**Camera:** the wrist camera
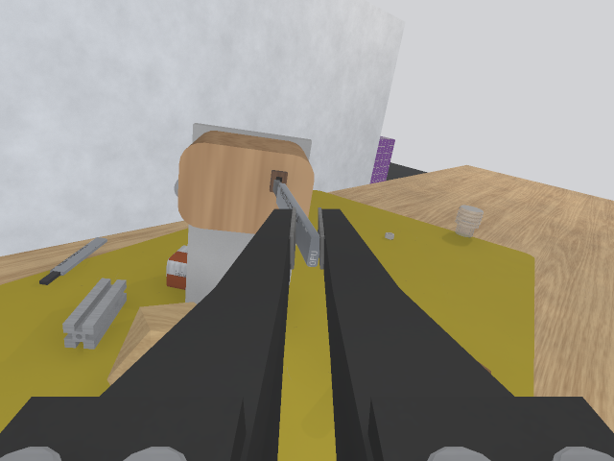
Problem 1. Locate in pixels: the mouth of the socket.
[278, 182]
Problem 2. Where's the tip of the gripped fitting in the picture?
[275, 185]
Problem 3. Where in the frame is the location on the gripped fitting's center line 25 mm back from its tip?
[284, 200]
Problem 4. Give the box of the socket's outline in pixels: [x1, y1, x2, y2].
[274, 176, 282, 188]
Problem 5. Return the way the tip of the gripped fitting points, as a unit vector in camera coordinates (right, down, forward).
[-0.22, -0.36, 0.91]
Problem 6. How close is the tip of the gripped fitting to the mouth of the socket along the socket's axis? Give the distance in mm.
Hard to tell when looking along the axis: roughly 1 to 20 mm. A side view would settle it.
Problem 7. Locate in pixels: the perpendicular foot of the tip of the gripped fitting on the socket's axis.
[279, 186]
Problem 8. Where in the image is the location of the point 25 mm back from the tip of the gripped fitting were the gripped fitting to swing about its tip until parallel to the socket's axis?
[277, 201]
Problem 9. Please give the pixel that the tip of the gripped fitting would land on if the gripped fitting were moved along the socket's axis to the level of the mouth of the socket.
[275, 181]
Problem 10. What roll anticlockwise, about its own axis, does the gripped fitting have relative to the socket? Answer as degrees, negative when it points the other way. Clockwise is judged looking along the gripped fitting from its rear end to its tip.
0
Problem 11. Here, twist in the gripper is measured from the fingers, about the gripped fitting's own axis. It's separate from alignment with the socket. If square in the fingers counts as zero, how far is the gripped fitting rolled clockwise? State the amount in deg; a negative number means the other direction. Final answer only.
9
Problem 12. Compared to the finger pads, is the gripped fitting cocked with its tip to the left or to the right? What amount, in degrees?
Left, 13°
